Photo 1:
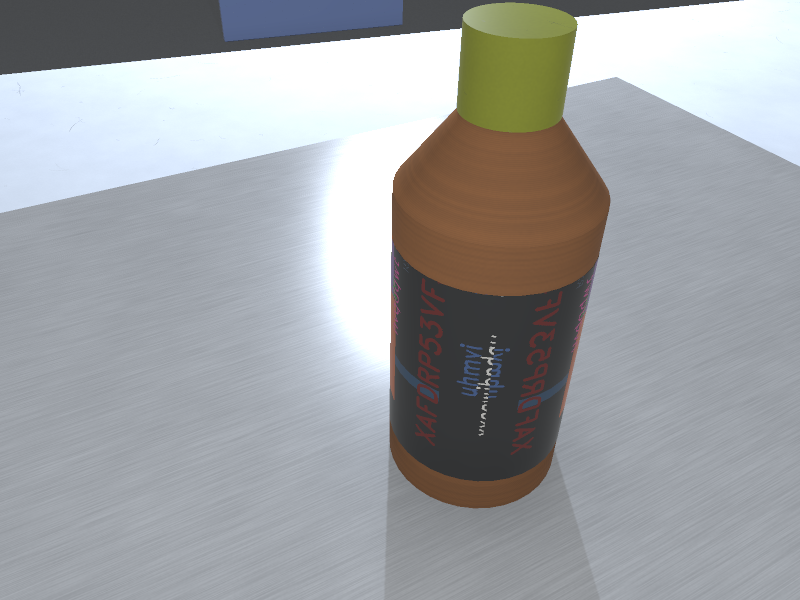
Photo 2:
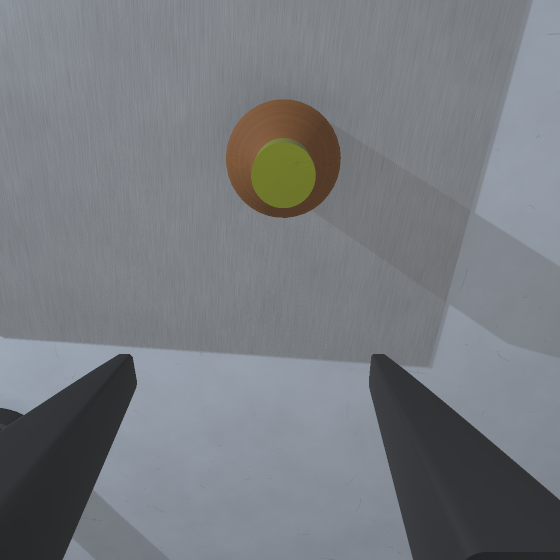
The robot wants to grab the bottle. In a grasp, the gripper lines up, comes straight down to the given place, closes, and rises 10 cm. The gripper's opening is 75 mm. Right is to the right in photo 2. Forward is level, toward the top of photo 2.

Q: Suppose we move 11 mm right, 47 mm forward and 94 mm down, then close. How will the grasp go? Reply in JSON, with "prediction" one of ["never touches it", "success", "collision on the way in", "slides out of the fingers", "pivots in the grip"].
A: {"prediction": "success"}

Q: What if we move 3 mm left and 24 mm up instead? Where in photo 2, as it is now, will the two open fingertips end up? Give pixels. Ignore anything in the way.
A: (93, 422) and (375, 422)

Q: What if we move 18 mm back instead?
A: (142, 413) and (365, 413)

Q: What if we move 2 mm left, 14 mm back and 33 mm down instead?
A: (161, 350) and (346, 349)

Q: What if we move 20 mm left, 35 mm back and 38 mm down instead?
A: (130, 383) and (301, 383)
